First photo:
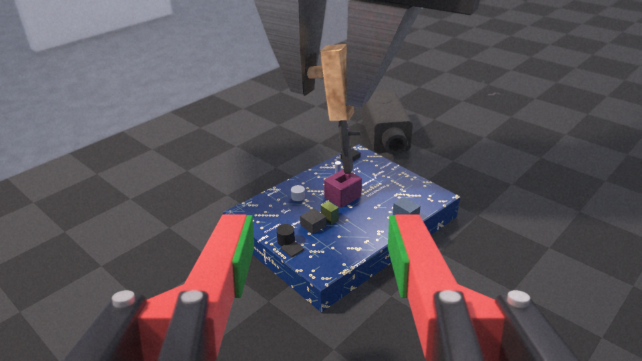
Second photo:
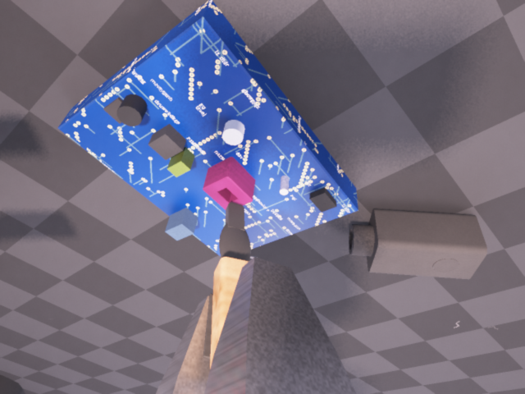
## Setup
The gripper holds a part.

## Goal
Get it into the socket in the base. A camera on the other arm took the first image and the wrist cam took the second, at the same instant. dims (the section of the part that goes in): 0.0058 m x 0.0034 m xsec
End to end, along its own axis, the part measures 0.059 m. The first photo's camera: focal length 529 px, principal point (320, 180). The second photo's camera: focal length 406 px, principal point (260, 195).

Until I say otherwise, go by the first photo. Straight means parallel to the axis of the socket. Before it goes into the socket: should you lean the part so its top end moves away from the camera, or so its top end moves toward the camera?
toward
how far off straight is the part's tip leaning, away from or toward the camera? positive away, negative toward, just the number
-7°
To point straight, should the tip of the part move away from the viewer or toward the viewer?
away
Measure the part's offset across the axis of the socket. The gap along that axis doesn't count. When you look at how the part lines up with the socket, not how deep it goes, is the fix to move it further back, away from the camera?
No
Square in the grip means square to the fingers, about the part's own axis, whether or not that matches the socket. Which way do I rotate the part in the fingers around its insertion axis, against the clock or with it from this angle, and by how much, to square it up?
With the clock, 9°
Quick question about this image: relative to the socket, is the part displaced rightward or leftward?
It's displaced rightward.
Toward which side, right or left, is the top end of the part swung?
left
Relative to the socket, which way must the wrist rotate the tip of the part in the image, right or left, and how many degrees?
Left, 7 degrees
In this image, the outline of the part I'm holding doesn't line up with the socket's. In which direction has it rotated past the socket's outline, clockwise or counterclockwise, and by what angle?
Counterclockwise, 33°.
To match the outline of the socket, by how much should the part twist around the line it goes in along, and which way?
Clockwise, 33°.
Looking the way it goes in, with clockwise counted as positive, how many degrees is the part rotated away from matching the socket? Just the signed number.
-33
